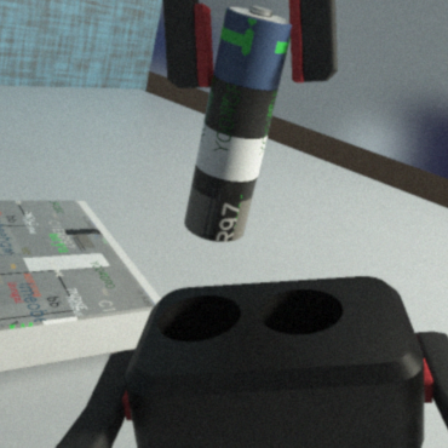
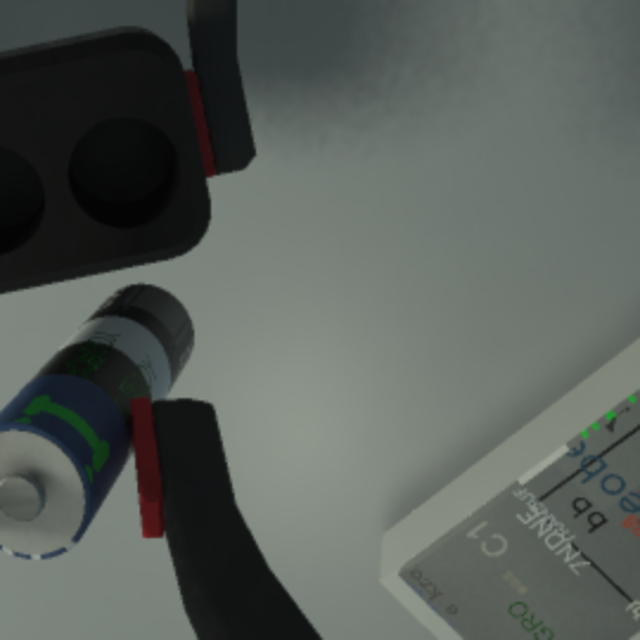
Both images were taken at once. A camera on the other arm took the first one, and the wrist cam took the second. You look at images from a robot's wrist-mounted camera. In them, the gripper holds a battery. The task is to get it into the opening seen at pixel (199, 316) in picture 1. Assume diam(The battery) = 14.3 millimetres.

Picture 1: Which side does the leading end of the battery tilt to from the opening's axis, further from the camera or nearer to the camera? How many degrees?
6.3° further
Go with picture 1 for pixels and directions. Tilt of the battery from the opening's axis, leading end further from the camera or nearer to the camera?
further
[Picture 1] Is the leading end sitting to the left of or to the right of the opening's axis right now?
right
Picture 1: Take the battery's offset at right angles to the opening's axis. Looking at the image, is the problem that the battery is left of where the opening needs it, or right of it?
It's right of it.
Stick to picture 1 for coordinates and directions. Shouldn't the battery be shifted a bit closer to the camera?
Yes
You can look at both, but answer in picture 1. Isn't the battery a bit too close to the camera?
No
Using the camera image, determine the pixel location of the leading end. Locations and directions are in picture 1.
x=214, y=227
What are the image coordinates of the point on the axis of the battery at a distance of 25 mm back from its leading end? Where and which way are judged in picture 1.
x=235, y=128
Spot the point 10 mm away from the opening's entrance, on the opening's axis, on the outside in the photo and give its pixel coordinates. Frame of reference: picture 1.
x=193, y=272
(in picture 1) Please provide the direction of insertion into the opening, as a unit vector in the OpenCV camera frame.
[0.07, 0.96, 0.28]
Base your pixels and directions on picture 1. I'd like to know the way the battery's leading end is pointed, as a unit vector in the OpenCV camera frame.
[-0.23, 0.92, 0.33]
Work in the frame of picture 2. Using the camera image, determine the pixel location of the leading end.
x=145, y=331
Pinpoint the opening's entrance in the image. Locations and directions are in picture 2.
x=124, y=173
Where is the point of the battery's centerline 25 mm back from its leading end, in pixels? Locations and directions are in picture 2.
x=95, y=398
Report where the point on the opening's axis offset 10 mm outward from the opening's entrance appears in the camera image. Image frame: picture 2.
x=127, y=186
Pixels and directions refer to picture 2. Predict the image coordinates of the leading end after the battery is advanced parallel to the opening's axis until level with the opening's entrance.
x=141, y=309
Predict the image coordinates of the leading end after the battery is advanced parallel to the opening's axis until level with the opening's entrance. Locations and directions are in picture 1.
x=218, y=267
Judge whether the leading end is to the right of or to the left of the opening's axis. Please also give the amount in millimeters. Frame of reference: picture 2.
2.7 mm right
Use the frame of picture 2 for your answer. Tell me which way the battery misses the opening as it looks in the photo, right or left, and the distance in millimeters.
Right, 2.7 millimeters
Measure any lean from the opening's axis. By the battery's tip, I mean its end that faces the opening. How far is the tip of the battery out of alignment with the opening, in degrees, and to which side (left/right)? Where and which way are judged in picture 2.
17.7 degrees, right
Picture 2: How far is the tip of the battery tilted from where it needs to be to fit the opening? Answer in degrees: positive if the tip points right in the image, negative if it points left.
+17.7°
